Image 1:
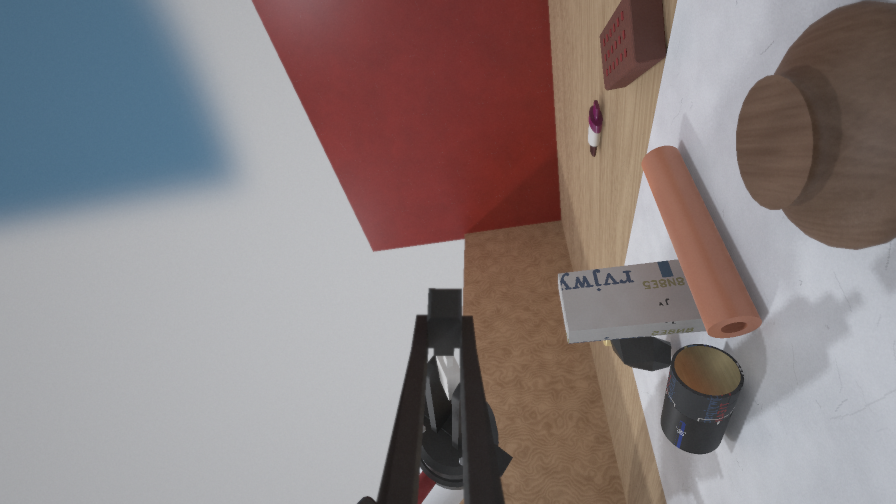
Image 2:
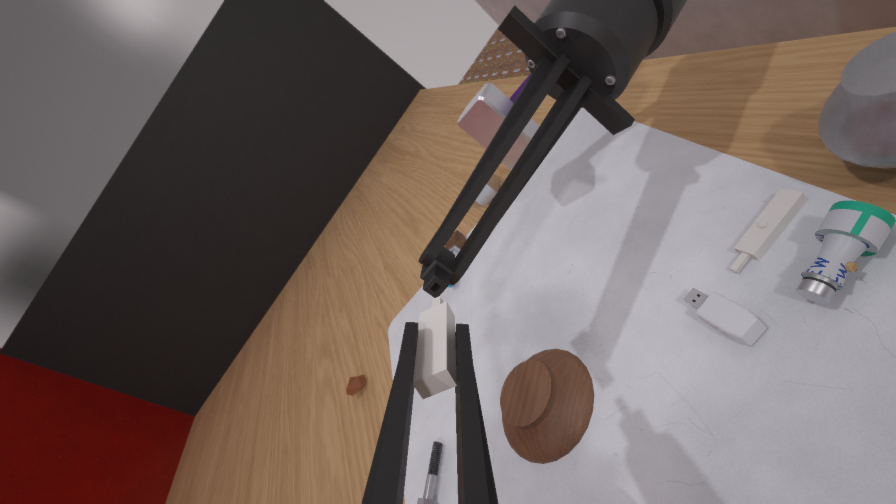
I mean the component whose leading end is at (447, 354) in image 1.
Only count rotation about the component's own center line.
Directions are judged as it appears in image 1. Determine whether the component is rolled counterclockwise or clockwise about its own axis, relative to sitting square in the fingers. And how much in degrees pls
clockwise, 29°
